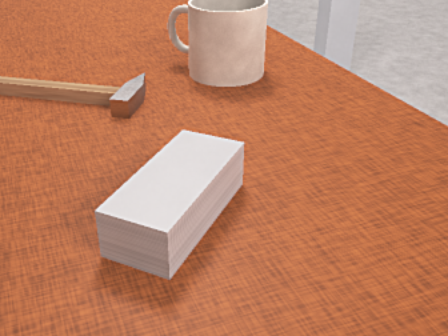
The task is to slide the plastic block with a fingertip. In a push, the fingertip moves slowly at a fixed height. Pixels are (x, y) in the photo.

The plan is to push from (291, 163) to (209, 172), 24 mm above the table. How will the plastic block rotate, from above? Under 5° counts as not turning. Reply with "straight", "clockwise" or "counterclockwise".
counterclockwise
